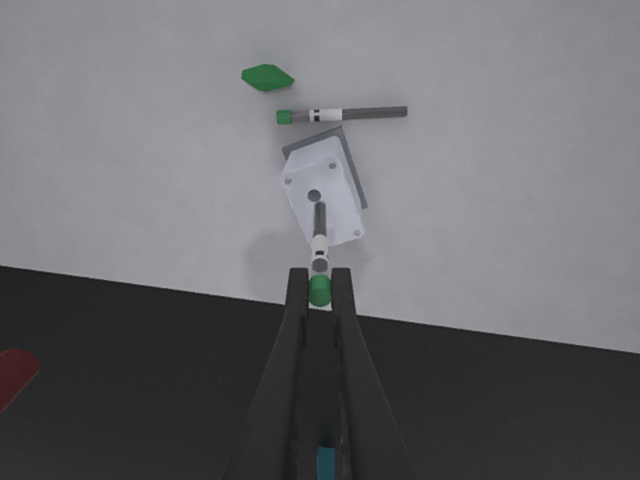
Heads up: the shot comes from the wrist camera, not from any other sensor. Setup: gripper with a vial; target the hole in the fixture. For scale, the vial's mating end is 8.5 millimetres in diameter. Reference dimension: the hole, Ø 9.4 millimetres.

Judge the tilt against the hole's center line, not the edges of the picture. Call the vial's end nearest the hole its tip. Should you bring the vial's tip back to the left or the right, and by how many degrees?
The right, 3°
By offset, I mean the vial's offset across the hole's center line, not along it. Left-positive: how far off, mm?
-4.9 mm
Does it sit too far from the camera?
Yes.
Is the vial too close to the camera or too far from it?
Too far
